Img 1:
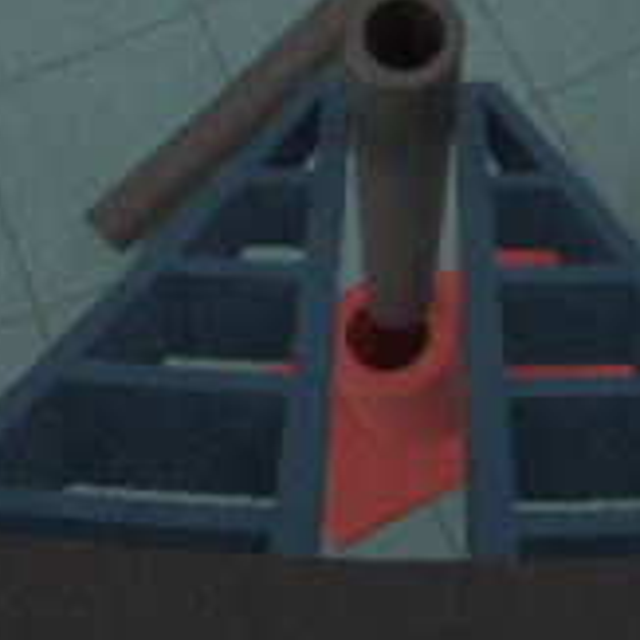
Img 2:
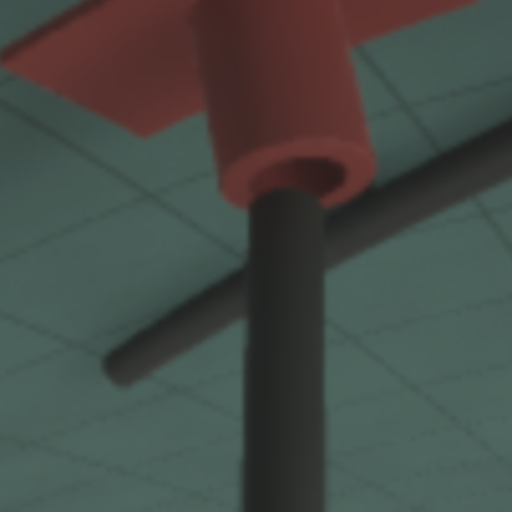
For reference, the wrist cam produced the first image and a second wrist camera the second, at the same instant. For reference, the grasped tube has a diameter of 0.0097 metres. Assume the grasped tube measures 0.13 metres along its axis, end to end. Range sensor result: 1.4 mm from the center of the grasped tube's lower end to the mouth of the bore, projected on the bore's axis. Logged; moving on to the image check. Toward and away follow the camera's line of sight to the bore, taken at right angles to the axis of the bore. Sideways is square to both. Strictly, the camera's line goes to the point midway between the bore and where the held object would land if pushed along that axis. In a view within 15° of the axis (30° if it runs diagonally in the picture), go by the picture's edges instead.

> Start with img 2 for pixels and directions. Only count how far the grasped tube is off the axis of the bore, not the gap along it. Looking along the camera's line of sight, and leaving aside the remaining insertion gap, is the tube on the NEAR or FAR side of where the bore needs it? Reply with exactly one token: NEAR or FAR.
FAR
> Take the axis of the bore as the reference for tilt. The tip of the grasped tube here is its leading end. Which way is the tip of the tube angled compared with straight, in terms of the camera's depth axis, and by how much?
Away from the camera, 12°
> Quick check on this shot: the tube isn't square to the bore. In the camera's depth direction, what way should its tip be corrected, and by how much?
Toward the camera, 12°
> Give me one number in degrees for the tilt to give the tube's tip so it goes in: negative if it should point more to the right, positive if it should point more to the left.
+8°
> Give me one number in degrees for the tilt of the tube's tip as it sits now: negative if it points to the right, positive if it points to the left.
-8°
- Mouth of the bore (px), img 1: x=387, y=333
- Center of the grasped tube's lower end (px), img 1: x=399, y=296
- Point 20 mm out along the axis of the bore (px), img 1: x=363, y=287
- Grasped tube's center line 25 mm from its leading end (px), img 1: x=399, y=266
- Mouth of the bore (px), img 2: x=298, y=180
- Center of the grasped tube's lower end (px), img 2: x=286, y=210
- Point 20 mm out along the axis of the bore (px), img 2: x=325, y=315
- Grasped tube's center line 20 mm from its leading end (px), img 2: x=285, y=331
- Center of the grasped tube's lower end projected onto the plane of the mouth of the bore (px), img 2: x=284, y=202
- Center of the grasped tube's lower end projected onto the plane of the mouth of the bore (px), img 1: x=400, y=299
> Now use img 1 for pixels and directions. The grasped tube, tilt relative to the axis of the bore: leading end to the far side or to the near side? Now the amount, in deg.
Far side, 14°
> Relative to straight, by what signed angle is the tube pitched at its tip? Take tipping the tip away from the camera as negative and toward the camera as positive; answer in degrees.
-14°
